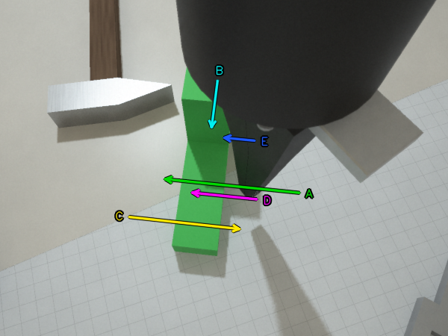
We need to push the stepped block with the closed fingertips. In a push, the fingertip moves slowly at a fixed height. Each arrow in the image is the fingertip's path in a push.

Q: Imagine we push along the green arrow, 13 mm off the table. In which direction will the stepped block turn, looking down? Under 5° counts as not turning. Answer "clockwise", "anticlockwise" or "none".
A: clockwise
